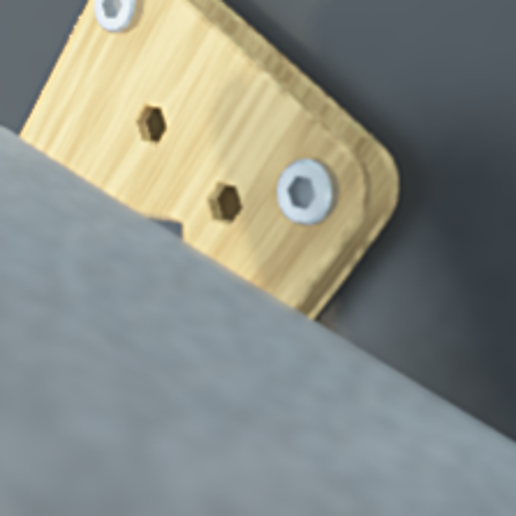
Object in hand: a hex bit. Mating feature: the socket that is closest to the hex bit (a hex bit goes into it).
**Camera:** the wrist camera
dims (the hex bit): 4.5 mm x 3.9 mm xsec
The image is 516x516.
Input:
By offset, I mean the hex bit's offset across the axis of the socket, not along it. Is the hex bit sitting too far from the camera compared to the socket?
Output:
No

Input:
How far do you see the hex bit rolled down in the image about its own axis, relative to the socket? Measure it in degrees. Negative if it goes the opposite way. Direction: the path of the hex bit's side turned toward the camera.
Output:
4.0

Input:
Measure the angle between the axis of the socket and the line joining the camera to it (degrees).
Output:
38.6 degrees

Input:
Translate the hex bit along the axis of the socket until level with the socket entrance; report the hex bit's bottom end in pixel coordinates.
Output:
(244, 228)

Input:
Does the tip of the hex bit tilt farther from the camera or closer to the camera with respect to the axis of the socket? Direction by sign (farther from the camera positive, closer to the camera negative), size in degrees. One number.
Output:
-11.6

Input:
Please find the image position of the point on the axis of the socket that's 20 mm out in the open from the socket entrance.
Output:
(85, 218)

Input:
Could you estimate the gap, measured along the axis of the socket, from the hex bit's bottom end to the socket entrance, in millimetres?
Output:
11 mm

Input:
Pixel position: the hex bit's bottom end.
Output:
(173, 238)

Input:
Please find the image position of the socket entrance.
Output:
(223, 203)

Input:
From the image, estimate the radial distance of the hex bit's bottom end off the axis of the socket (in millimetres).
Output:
4 mm
